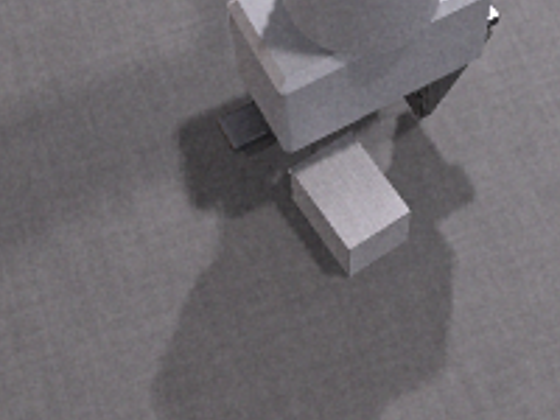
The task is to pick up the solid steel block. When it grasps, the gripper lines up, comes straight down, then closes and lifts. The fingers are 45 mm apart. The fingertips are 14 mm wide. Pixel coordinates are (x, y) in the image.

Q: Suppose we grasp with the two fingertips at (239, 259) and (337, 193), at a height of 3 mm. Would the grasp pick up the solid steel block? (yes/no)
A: no
